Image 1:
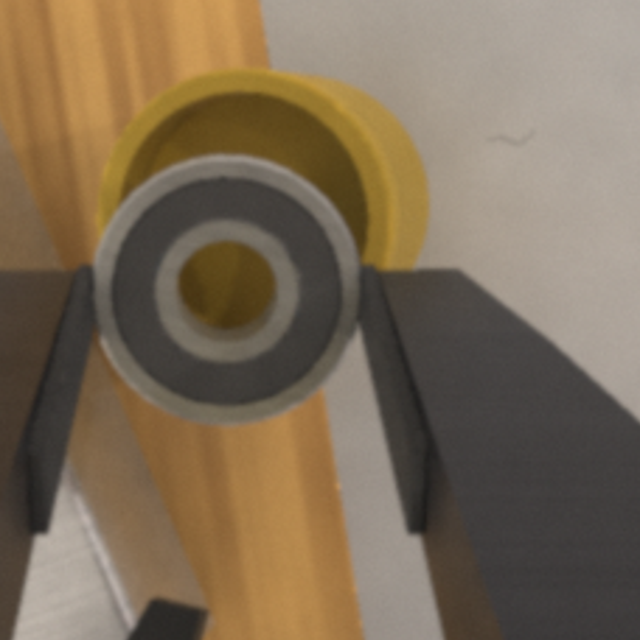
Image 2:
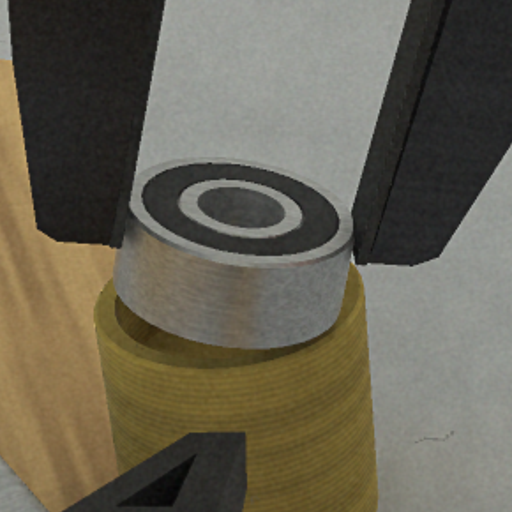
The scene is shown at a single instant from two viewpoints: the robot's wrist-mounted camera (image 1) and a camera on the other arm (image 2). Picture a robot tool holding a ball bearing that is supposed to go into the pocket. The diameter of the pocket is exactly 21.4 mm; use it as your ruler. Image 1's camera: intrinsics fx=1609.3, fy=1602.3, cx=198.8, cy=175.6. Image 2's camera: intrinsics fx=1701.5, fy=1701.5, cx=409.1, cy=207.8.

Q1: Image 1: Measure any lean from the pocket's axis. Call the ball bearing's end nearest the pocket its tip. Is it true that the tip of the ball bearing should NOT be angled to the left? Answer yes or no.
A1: yes

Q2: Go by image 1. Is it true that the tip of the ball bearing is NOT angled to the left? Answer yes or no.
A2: no

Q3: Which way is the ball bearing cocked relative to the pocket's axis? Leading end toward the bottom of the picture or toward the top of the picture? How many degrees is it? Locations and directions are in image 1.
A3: 0°

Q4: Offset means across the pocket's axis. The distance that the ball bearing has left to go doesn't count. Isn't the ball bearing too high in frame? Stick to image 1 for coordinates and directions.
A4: No

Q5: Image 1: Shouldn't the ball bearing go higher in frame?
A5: Yes
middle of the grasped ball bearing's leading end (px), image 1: (226, 281)
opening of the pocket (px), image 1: (240, 219)
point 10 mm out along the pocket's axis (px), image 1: (210, 228)
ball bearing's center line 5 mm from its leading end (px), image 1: (226, 287)
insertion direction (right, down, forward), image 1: [0.26, -0.04, 0.97]
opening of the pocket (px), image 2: (229, 294)
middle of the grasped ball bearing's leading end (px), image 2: (227, 287)
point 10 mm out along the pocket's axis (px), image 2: (218, 200)
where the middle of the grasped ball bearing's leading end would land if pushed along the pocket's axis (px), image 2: (231, 321)
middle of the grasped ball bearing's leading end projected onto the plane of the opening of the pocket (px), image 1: (237, 276)

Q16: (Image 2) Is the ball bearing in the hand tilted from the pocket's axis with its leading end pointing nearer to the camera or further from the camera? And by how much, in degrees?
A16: 1° nearer
